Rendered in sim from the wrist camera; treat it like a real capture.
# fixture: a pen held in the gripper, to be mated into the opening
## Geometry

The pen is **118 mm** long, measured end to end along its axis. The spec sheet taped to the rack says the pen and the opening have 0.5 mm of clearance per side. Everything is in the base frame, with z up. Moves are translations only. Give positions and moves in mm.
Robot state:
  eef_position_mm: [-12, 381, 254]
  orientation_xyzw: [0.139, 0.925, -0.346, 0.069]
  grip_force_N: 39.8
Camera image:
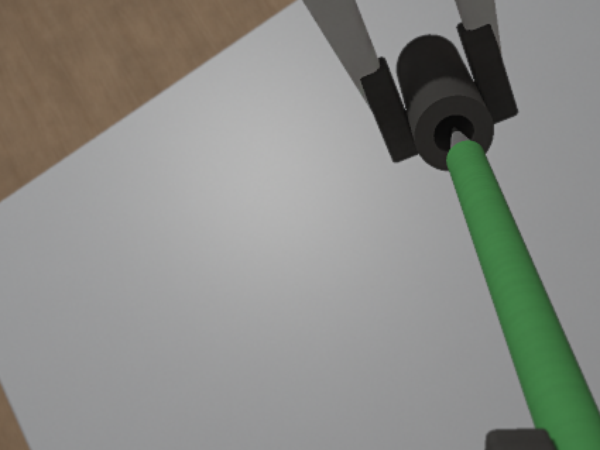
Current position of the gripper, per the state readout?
[-12, 381, 254]
